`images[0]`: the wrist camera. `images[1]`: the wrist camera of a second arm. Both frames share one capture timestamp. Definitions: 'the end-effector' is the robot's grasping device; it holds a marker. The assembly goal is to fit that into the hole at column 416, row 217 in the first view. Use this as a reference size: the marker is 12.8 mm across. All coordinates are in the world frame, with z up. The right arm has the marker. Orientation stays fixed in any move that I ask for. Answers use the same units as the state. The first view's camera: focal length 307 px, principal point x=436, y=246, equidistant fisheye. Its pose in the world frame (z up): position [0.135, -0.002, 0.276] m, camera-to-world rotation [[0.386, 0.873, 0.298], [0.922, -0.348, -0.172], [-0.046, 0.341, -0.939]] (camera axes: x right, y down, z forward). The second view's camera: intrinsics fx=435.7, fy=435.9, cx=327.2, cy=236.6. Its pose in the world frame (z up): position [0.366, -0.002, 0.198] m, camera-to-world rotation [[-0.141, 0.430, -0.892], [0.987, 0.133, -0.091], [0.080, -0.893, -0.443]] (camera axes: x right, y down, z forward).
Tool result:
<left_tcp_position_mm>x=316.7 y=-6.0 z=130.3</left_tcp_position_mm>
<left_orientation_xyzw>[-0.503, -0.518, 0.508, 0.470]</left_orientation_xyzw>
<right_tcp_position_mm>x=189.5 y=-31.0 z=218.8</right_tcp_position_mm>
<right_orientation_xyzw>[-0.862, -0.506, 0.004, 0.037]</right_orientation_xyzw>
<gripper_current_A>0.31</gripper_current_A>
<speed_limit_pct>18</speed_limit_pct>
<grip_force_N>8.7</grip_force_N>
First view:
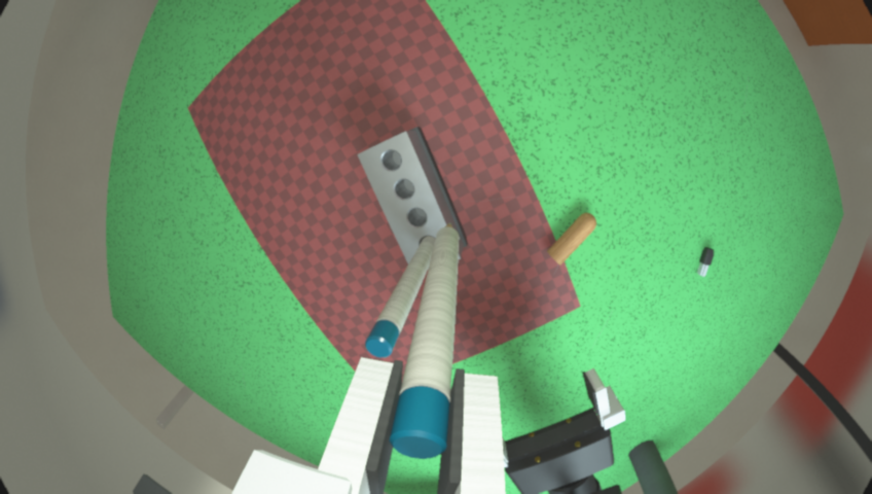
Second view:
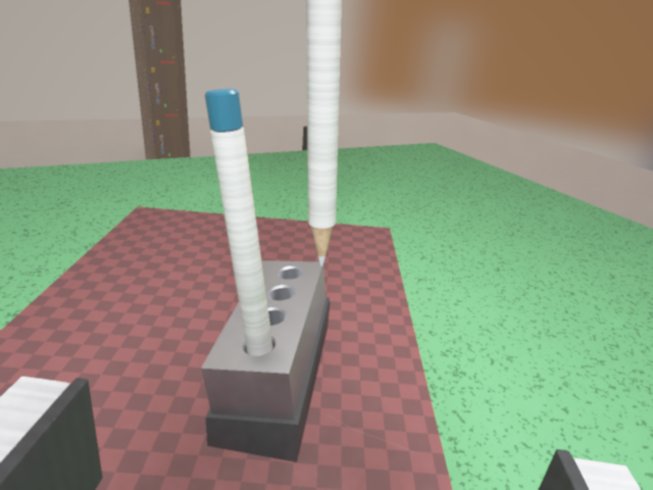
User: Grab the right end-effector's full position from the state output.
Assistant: x=189.5 y=-31.0 z=218.8
